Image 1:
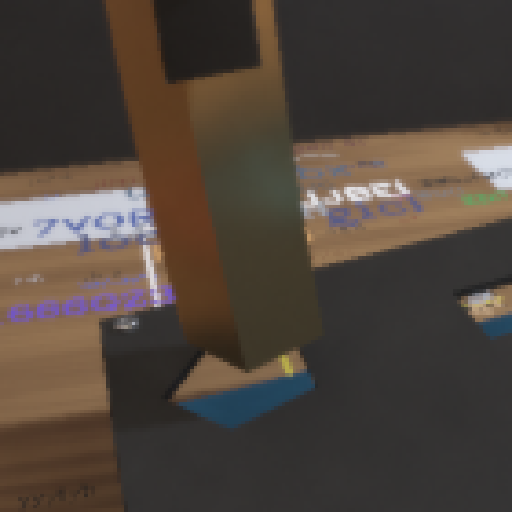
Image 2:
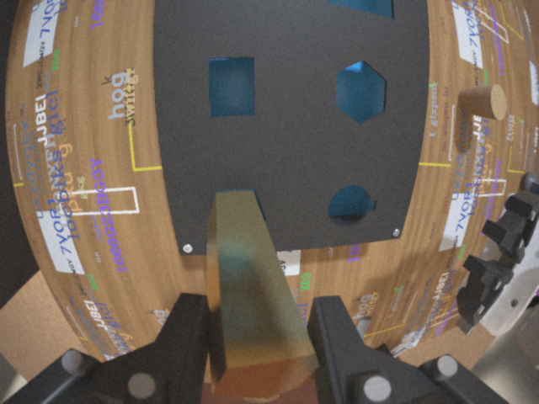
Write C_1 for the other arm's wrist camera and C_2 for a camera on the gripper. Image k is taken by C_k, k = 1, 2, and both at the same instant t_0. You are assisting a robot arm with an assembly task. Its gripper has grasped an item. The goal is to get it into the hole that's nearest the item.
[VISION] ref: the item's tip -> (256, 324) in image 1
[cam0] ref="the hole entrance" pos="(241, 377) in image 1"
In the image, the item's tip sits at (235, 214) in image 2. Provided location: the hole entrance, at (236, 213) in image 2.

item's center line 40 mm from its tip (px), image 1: (212, 107)
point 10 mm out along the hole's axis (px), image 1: (229, 328)
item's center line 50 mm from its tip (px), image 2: (254, 315)
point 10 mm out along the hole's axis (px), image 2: (236, 224)
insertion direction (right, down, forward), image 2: [-0.11, -0.43, 0.90]
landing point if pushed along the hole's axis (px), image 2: (235, 203)
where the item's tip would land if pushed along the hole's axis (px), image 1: (266, 369)

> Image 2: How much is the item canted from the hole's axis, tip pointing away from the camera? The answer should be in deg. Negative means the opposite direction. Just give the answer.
0

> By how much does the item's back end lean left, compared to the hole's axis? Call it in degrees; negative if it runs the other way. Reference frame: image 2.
-6

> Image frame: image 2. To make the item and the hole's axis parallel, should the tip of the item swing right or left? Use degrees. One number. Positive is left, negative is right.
-6

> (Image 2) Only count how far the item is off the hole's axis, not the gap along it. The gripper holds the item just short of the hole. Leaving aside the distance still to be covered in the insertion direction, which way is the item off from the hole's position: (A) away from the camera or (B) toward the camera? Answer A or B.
B

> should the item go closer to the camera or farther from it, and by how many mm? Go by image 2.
farther from the camera, 4.5 mm

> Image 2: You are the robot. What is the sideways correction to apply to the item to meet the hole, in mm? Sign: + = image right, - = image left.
+0.7 mm

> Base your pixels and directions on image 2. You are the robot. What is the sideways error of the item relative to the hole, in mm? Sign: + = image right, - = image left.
-0.7 mm

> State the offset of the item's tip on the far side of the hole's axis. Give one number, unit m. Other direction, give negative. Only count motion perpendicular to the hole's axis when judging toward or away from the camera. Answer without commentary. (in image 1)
+0.0006
